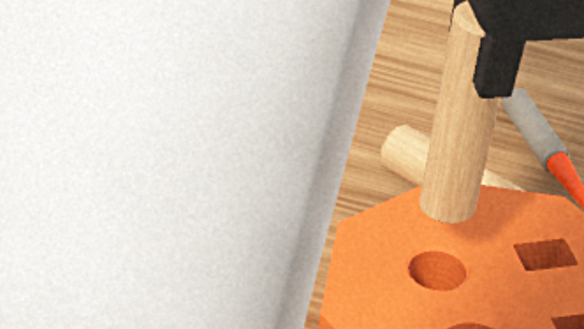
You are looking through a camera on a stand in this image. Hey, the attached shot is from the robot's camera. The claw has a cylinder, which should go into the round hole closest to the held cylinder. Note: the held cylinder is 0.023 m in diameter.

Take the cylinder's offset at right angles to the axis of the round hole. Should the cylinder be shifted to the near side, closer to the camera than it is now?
Yes
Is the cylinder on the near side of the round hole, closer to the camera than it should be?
No
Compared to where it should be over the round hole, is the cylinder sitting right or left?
left
